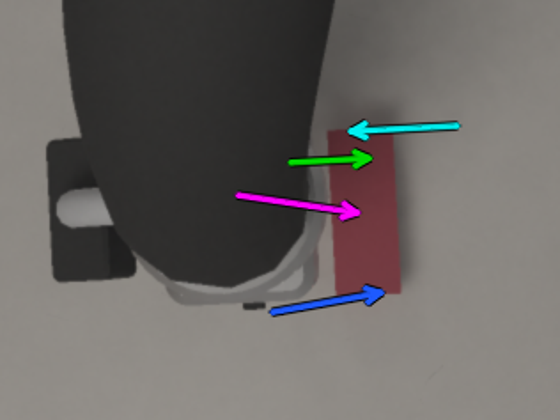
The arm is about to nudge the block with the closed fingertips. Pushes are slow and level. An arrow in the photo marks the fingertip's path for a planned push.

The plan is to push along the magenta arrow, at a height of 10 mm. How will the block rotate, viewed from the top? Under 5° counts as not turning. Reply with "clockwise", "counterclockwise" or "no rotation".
no rotation

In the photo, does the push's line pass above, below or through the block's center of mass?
Through it

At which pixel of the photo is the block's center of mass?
(364, 212)

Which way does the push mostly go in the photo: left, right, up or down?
right

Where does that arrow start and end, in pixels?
From (238, 195) to (356, 212)
